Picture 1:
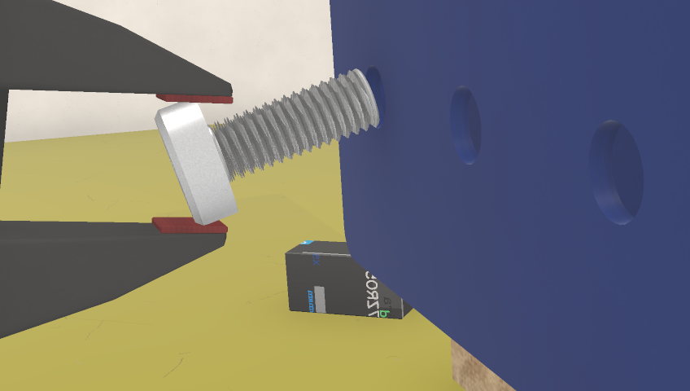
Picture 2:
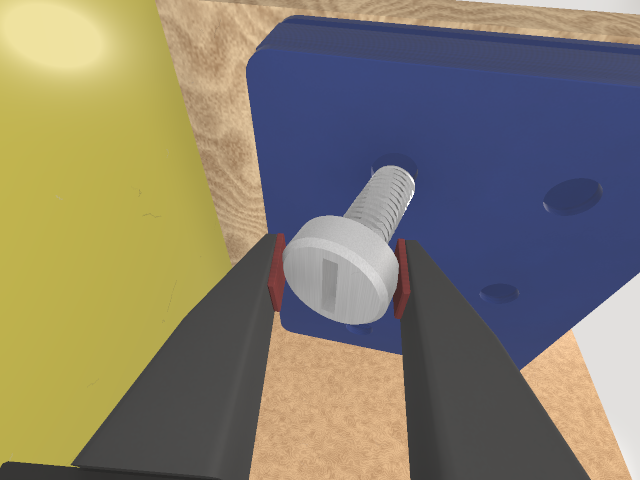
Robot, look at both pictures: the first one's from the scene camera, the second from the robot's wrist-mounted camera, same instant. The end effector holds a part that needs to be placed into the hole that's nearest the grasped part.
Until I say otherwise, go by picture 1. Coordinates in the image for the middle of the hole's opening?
[374, 96]

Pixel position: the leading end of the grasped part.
[367, 96]

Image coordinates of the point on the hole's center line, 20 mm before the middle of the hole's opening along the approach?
[314, 102]

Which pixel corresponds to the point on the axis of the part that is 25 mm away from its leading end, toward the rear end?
[294, 124]

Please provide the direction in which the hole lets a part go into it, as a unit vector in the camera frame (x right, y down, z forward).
[0.95, -0.12, 0.27]

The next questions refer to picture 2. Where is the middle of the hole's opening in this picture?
[393, 172]

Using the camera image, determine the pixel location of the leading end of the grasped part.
[393, 184]

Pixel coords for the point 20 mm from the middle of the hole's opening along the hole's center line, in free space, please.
[390, 202]

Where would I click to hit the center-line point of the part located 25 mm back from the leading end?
[373, 217]

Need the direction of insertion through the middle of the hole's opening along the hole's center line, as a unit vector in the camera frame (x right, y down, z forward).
[0.21, -0.73, 0.65]

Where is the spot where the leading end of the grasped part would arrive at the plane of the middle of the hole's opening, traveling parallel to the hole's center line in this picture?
[394, 179]

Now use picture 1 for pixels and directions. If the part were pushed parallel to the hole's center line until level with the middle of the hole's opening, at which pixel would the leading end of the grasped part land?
[378, 95]

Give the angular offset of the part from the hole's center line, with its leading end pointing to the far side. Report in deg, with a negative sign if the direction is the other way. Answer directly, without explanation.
-5.7

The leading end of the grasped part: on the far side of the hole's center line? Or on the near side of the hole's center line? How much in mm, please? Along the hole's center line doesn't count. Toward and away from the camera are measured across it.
Near side, 3.7 mm

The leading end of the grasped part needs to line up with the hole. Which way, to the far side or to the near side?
Far side

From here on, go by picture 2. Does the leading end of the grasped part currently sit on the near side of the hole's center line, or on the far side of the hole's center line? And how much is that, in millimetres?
Far side, 3.7 mm

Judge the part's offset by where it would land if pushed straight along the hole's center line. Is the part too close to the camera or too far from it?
Too far
